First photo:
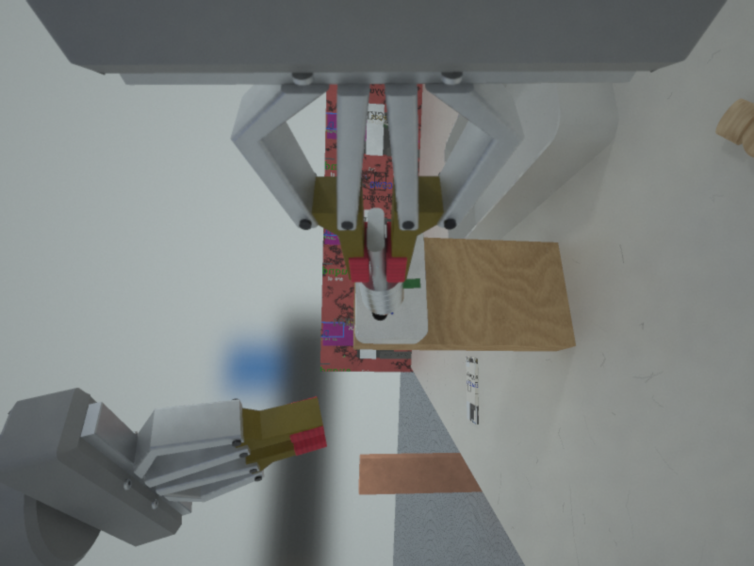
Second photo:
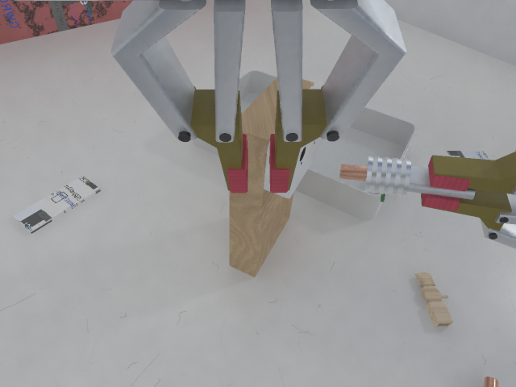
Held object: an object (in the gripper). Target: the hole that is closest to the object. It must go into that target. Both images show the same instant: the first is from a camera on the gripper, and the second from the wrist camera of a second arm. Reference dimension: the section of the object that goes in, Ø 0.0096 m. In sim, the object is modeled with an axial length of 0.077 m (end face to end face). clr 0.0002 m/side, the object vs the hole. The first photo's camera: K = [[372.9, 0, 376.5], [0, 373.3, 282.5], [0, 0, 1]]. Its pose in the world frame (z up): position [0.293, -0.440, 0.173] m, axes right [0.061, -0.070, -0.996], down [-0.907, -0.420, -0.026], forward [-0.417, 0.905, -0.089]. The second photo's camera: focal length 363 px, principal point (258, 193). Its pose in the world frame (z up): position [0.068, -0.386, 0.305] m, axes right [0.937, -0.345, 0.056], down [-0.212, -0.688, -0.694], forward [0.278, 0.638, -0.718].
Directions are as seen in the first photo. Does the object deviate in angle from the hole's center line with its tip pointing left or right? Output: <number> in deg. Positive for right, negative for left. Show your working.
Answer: Tip at (384, 307)
50 mm back along its center line: (379, 262)
If it were straight, that would be at (396, 280)
The difference has a component of 16.1 px left
At about 2.08 px/mm, that's 16.1 / 2.08 = 7.7 mm
Its back end leans asin(7.7 / 50) = 9° that way, so its tip points right
Answer: 9

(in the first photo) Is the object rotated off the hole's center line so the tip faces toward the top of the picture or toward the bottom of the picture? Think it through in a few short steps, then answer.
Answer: Tip at (384, 307)
50 mm back along its center line: (379, 262)
If it were straight, that would be at (396, 280)
The difference has a component of 18.5 px toward the top of the picture
At about 1.96 px/mm, that's 18.5 / 1.96 = 9.4 mm
Its back end leans asin(9.4 / 50) = 11° that way, so its tip points toward the bottom of the picture
Answer: down

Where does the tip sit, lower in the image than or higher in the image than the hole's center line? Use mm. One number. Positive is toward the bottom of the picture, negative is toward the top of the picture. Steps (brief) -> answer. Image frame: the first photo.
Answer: Tip at (384, 307), hole at (379, 313)
Gap along the axis ≈ 27.9 mm
Pushed straight in, it lands at (379, 318)
Its miss has a component of 5.5 px toward the bottom of the picture
Scale that way ≈ 1.45 px/mm
Offset = 5.5 / 1.45 = 3.8 mm
Answer: 3.8
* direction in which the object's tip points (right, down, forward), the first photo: [0.06, 0.49, 0.87]
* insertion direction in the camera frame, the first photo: [-0.09, 0.32, 0.94]
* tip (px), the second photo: (340, 171)
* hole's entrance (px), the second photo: (302, 154)
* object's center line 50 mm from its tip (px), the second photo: (423, 179)
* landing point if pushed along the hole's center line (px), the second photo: (300, 157)

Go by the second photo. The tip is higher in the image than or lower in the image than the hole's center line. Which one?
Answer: lower

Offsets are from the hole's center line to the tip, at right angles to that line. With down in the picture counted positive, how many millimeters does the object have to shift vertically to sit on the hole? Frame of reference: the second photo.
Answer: -2.3 mm
